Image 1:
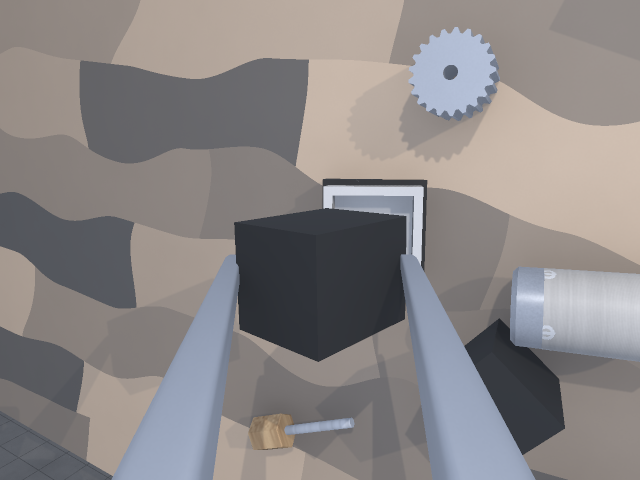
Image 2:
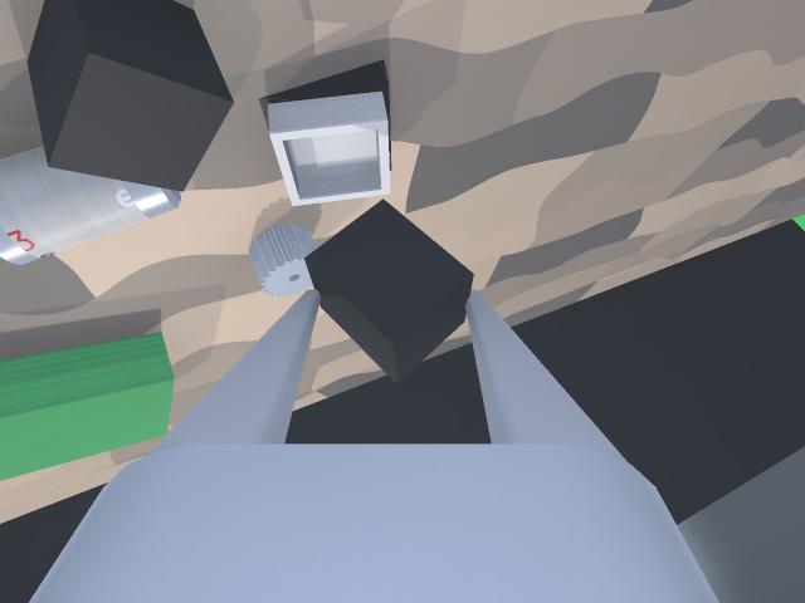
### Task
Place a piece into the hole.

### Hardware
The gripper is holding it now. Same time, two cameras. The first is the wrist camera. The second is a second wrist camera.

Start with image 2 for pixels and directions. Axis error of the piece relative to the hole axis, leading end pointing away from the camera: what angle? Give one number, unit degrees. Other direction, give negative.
4

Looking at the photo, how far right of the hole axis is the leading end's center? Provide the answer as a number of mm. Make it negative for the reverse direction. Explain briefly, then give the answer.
Leading end at (350, 256), hole at (336, 167)
Gap along the axis ≈ 44.0 mm
Pushed straight in, it lands at (338, 162)
Its miss has a component of 3.1 px right
Scale that way ≈ 2.5 px/mm
Offset = 3.1 / 2.5 = 1.2 mm
Answer: 1.2

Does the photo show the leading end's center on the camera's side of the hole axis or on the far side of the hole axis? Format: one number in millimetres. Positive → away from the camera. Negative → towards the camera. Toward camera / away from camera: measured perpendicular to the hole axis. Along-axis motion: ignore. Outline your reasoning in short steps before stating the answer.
Leading end at (350, 256), hole at (336, 167)
Gap along the axis ≈ 44.0 mm
Pushed straight in, it lands at (338, 162)
Its miss has a component of 3.9 px towards the camera
Scale that way ≈ 1.7 px/mm
Offset = 3.9 / 1.7 = 2.3 mm
Answer: -2.3
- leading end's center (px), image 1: (363, 260)
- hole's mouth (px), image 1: (372, 235)
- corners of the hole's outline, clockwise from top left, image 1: (332, 195), (414, 196), (411, 276), (331, 273)
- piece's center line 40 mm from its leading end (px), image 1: (279, 285)
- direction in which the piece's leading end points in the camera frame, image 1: [0.69, -0.14, 0.71]
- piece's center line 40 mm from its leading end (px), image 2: (428, 327)
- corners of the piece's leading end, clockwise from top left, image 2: (303, 258), (383, 198), (387, 254), (320, 307)
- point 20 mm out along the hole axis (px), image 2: (340, 207)
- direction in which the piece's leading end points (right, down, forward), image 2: [-0.69, -0.63, 0.35]
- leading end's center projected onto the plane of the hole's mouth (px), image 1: (369, 240)
